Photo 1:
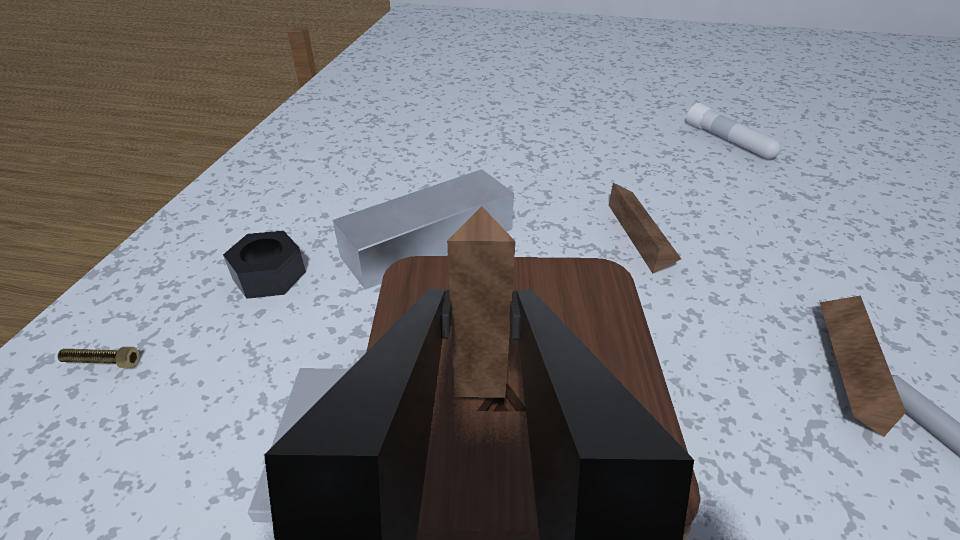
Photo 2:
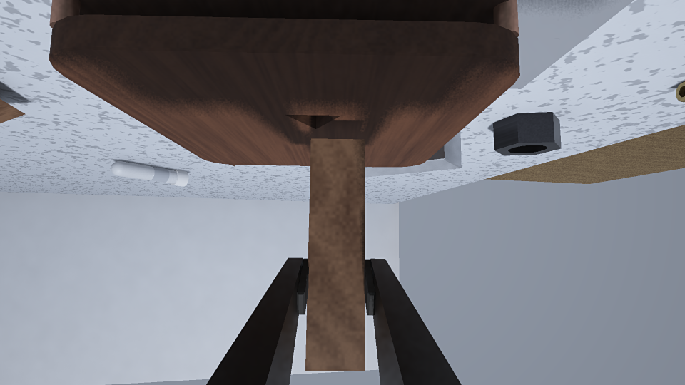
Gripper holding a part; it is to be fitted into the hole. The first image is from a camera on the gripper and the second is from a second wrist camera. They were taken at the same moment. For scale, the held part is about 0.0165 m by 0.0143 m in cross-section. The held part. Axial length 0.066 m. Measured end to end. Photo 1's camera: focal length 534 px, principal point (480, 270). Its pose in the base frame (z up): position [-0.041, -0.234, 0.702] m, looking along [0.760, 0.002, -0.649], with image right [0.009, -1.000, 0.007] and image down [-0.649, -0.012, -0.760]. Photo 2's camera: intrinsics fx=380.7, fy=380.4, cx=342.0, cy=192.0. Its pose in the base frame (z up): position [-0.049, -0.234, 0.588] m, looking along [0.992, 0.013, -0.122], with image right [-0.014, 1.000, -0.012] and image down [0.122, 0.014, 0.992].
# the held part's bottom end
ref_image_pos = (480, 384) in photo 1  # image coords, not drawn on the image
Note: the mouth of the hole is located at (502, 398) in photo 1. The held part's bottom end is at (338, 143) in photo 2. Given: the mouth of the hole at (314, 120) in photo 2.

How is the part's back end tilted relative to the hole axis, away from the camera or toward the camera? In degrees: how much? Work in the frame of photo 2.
toward, 2 deg
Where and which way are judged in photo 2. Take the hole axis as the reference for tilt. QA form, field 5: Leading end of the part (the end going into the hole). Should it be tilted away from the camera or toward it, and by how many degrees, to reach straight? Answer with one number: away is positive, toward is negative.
-2°
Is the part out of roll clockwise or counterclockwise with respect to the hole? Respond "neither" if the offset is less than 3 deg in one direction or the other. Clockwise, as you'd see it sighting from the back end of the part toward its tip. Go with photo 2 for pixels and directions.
neither
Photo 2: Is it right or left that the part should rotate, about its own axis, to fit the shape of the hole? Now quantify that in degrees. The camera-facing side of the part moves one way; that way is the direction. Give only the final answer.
0 deg
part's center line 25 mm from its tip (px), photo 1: (480, 336)
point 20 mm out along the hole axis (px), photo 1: (504, 360)
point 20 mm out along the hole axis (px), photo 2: (312, 182)
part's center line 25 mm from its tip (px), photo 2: (337, 222)
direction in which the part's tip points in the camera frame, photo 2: [0.01, -0.99, 0.17]
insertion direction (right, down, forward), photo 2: [0.01, -0.99, 0.12]
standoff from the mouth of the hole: 7 mm
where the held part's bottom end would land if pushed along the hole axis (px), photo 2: (338, 120)
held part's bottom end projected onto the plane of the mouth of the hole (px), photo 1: (479, 398)
